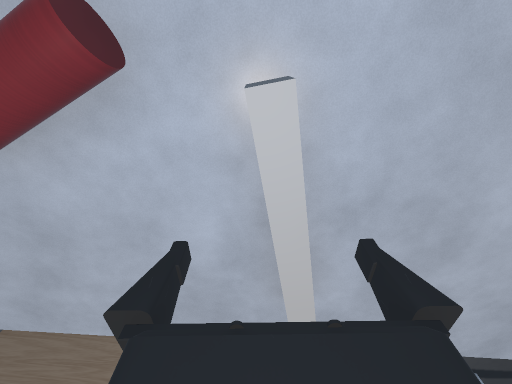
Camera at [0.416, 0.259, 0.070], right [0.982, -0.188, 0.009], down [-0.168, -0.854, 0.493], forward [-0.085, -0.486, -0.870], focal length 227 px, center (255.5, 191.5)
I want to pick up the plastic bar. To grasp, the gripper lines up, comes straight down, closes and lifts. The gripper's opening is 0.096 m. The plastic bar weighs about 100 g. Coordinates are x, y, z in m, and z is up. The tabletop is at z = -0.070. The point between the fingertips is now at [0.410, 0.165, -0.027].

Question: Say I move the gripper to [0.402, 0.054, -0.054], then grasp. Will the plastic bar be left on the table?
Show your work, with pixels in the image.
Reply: Open fingertips: [228, 318] and [332, 317]
Their height above the table: 0.016 m
Way in: clear.
The fingers overlap it by 0.009 m from their tips.
Width at the pads: 0.024 m
Once gripped, the pads press on it head-on.
Weight: about 100 g
Center of mass: [288, 231], 0.097 m horizontally from the middle of where it's gripped
The pads can hold that.
Answer: No.
